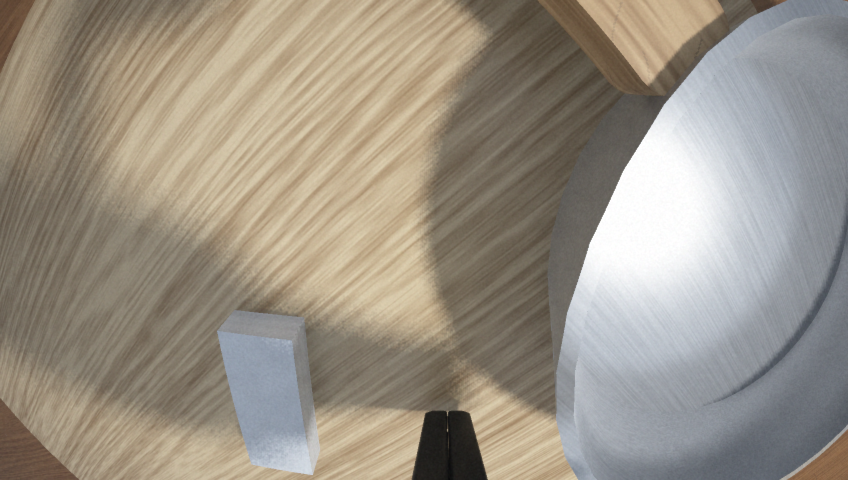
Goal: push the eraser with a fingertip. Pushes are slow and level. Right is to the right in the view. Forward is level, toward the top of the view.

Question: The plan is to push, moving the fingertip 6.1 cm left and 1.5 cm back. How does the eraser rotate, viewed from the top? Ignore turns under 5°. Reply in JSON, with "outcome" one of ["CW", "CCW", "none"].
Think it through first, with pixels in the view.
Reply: The push goes from (447, 415) to (265, 435).
In the view, it goes mostly left.
The center of mass is at (273, 399).
The push's line passes below the center of mass.
Pushing left, below the center of mass, turns it clockwise.
Answer: {"outcome": "CW"}
